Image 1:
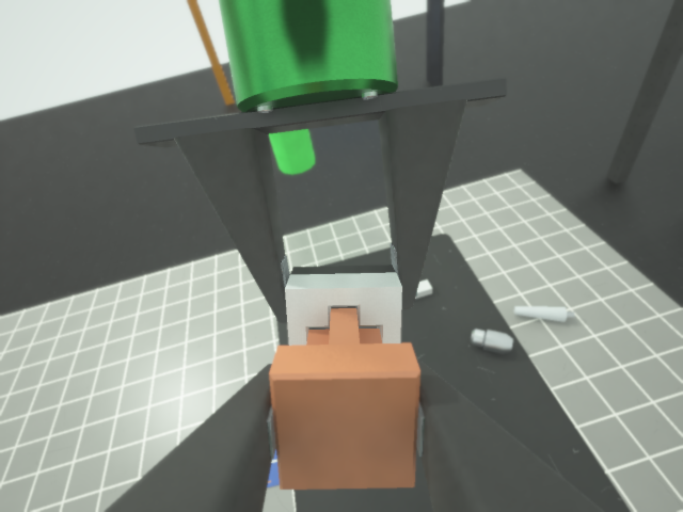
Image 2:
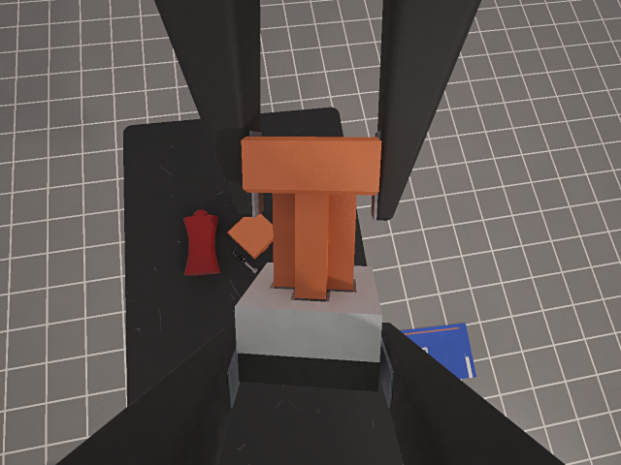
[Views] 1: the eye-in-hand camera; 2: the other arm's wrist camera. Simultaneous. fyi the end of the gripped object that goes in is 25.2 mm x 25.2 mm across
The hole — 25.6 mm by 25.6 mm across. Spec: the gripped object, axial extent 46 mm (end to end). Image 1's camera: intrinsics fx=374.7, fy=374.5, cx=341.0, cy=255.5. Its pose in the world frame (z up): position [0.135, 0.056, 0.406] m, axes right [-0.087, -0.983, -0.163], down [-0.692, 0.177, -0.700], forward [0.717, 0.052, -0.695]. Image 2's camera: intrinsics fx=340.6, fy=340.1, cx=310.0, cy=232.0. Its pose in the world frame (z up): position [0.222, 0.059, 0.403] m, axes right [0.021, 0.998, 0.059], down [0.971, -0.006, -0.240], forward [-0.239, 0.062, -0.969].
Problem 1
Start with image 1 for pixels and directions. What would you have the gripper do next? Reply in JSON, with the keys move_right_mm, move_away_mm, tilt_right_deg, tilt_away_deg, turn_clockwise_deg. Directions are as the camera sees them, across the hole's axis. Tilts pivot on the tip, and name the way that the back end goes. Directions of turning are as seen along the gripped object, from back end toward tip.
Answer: {"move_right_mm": 0.1, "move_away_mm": 0.0, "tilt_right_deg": 0, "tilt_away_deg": 0, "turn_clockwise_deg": 0}
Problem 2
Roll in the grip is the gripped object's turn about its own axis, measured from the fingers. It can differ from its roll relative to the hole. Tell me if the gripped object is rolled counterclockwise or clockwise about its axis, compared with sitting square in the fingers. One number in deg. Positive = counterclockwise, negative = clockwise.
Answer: 0
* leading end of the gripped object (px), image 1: (344, 340)
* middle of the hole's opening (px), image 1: (344, 339)
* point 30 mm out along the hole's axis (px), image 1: (345, 394)
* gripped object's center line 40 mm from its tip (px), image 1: (345, 420)
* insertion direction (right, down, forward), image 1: [0.00, -0.30, 0.95]
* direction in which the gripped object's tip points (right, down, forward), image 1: [0.00, -0.30, 0.95]
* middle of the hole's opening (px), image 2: (313, 283)
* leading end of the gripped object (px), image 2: (314, 283)
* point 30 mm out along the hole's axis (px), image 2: (314, 192)
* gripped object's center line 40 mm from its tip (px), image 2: (315, 158)
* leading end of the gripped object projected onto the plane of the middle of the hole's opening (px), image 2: (314, 283)
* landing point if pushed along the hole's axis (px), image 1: (344, 339)
